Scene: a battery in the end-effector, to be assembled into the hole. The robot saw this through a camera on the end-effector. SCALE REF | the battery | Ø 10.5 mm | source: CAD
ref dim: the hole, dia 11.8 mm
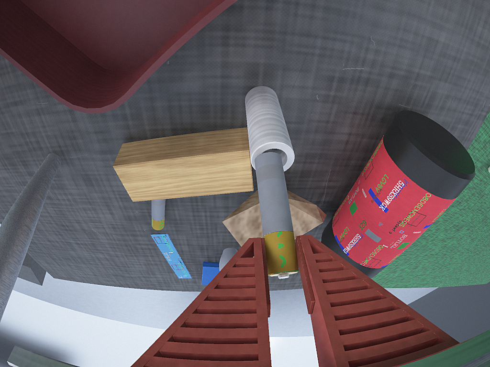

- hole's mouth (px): [272, 159]
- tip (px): [267, 158]
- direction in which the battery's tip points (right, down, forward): [-0.09, -0.90, 0.42]
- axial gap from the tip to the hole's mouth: 3 mm
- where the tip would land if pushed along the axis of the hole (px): [267, 154]
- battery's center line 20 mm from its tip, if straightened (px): [274, 197]
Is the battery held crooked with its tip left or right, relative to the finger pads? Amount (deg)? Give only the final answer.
3° left
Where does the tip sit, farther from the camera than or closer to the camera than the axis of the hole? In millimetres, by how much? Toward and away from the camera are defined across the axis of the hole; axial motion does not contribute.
4 mm closer
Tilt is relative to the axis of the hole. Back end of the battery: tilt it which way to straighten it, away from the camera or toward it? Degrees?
Toward the camera, 18°
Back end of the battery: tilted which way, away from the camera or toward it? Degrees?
Away from the camera, 18°
